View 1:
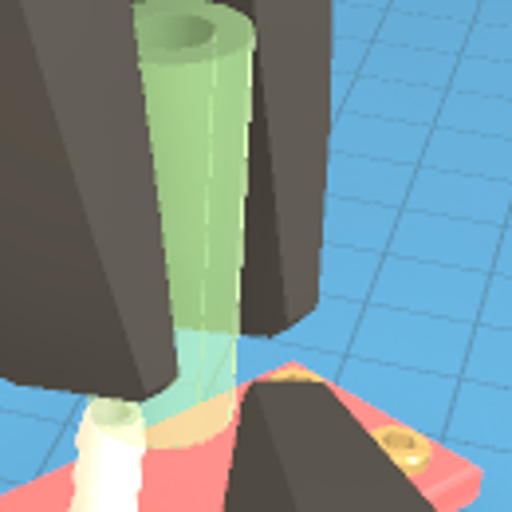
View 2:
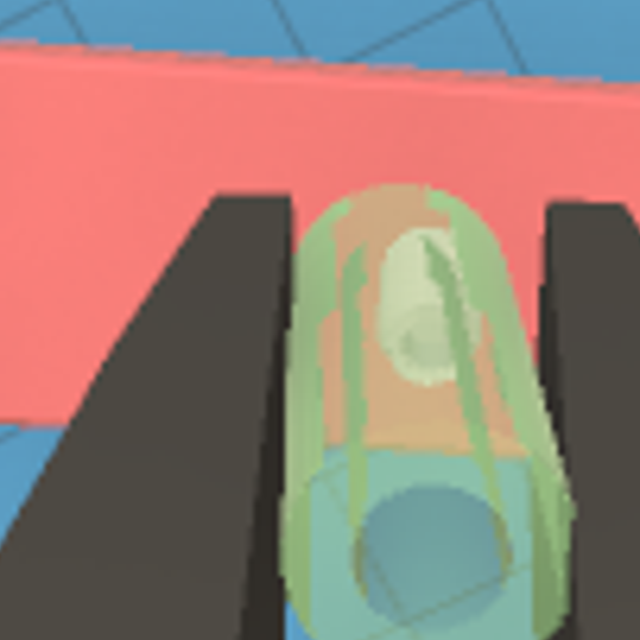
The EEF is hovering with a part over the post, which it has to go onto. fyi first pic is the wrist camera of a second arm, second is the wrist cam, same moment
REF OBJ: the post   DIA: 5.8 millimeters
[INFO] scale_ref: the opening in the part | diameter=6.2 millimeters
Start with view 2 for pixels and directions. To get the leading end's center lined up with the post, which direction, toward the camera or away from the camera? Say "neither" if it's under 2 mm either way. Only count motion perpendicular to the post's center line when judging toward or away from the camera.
Away
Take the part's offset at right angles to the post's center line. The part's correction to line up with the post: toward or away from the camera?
Away
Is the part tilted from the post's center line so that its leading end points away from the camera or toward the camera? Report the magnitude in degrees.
Toward, 2.5°
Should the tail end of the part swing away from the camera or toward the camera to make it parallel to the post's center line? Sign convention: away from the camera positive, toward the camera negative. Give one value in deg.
-2.5
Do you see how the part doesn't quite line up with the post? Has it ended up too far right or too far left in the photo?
It's ended up too far left.
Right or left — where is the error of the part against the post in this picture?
Left
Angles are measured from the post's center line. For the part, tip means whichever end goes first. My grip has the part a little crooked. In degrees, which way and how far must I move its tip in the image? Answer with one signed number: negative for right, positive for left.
-3.1°
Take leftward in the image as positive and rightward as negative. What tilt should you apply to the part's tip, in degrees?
-3.1°
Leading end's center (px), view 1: (160, 410)
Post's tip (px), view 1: (114, 411)
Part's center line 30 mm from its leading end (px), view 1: (171, 67)
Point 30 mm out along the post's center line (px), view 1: (147, 71)
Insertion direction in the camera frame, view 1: [0.01, 0.82, 0.57]
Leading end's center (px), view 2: (398, 287)
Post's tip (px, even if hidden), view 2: (429, 344)
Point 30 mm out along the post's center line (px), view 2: (428, 566)
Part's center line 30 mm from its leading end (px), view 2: (428, 527)
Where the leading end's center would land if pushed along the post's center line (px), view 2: (398, 282)
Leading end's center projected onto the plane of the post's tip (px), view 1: (159, 421)
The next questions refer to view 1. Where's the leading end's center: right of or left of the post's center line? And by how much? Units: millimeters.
Right, 3.7 mm
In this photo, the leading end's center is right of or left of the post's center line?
Right
